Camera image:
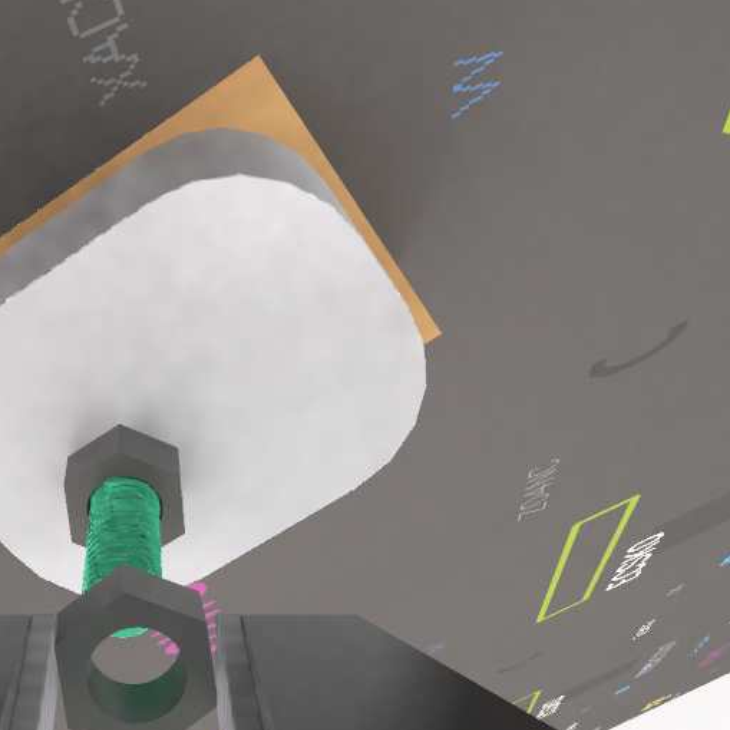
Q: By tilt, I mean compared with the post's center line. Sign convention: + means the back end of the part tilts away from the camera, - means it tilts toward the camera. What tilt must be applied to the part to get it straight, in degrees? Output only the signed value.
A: +13
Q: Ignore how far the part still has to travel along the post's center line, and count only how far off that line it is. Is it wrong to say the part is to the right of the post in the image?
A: No
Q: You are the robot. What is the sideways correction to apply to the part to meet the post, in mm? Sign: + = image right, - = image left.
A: -0.9 mm
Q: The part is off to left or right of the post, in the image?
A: Right
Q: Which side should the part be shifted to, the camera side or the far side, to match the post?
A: The far side, 0.7 mm.
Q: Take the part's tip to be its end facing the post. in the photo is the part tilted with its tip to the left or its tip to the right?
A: left
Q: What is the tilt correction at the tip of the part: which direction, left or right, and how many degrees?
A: Right, 2°
